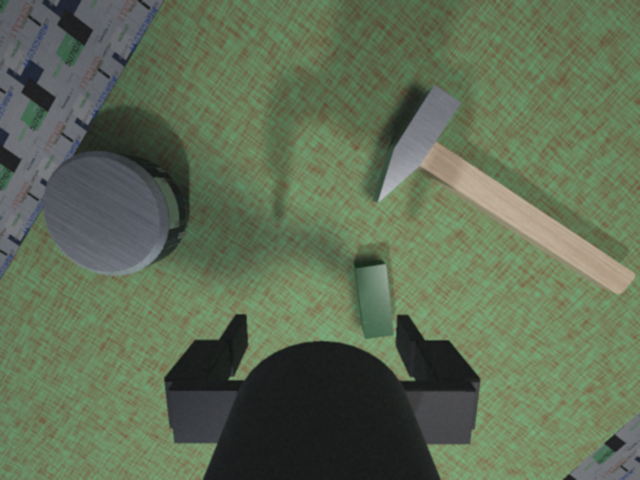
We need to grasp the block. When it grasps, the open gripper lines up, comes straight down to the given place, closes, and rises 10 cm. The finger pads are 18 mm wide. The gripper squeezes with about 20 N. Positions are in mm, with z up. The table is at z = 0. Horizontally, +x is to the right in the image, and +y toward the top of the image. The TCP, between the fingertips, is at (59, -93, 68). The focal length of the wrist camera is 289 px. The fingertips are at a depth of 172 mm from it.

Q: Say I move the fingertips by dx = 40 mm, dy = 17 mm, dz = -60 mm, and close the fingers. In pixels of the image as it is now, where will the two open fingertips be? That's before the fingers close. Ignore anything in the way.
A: (316, 273) and (428, 273)

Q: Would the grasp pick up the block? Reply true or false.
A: true

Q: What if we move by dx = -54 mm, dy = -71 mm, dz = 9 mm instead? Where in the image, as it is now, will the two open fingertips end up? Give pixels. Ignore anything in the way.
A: (161, 444) and (305, 445)

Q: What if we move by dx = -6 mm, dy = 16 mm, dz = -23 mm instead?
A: (246, 290) and (380, 291)

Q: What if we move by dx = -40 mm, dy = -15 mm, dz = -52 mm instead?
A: (214, 315) and (326, 315)

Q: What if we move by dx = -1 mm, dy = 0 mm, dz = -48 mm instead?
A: (261, 298) and (378, 298)
